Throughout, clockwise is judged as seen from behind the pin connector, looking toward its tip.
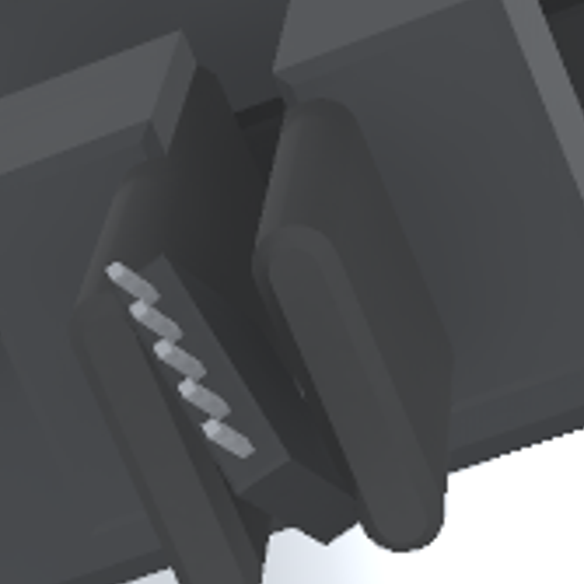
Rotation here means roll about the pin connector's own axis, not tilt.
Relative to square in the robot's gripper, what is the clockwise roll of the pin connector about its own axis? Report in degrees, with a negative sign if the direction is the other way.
15
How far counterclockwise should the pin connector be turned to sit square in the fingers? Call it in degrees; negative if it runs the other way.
15
